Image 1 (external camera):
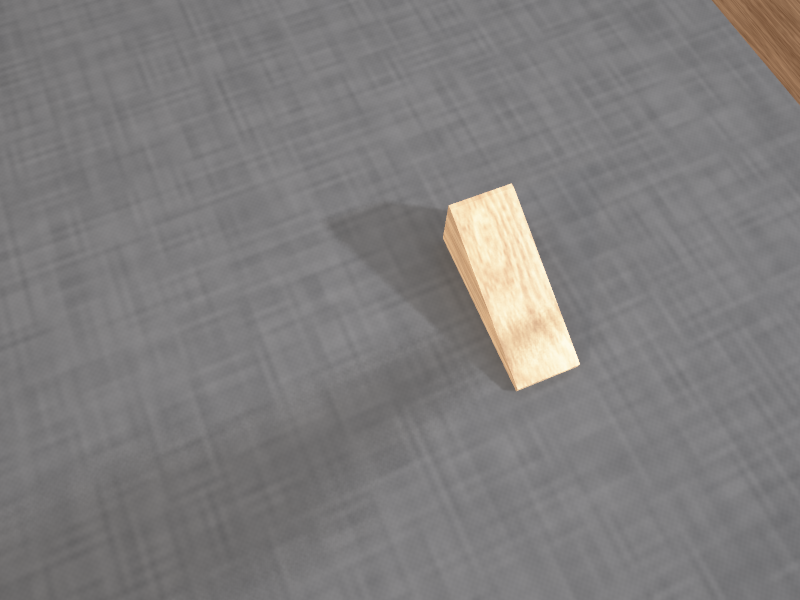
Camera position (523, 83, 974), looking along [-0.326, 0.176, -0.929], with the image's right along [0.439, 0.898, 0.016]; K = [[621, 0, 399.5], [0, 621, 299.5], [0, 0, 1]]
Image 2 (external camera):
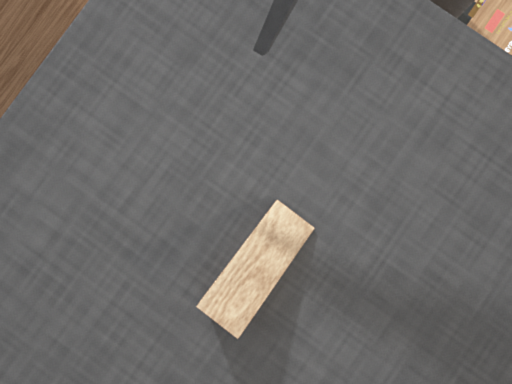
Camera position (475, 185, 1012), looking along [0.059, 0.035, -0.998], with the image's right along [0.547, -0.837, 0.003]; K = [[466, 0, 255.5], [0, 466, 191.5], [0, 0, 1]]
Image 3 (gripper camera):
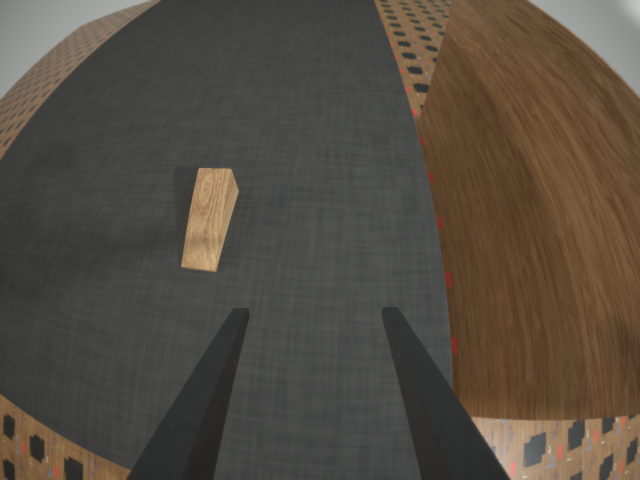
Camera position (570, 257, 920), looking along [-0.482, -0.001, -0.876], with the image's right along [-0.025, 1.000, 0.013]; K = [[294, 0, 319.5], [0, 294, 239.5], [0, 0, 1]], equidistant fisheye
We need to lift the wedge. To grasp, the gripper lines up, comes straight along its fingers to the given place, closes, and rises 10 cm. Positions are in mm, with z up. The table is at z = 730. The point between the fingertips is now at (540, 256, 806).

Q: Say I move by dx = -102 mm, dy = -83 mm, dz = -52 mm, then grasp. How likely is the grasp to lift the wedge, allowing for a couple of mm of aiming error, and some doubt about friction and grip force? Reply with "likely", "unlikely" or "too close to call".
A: too close to call

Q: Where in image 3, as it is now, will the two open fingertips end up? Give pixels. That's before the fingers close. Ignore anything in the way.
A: (178, 191) and (243, 188)
